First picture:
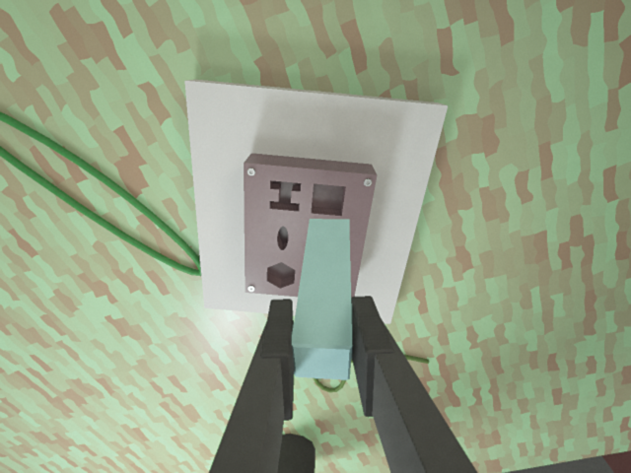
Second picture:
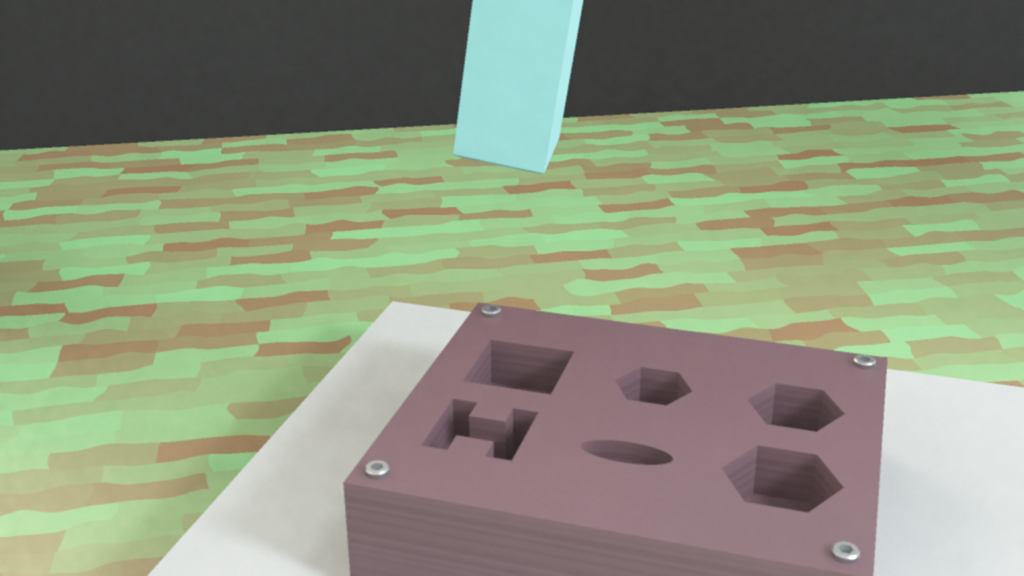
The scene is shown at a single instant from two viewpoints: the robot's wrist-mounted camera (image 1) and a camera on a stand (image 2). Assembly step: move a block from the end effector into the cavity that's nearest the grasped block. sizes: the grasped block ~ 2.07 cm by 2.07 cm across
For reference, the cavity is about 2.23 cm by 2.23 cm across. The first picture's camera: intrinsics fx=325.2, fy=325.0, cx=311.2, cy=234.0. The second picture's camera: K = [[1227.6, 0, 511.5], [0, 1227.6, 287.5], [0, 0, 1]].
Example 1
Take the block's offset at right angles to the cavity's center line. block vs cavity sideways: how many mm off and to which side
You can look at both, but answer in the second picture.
2.8 mm, left
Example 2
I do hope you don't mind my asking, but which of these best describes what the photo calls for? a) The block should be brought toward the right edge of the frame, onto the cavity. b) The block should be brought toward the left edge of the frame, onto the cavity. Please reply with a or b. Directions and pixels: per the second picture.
a
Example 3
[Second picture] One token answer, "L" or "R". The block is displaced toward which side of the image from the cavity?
L
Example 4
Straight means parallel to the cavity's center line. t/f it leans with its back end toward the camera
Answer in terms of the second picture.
true
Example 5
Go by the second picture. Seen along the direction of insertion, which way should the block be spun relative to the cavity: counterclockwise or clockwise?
It should be spun clockwise.
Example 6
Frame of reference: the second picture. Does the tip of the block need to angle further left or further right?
Further right
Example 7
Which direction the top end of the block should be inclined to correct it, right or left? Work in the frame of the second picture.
It should be inclined to the left.
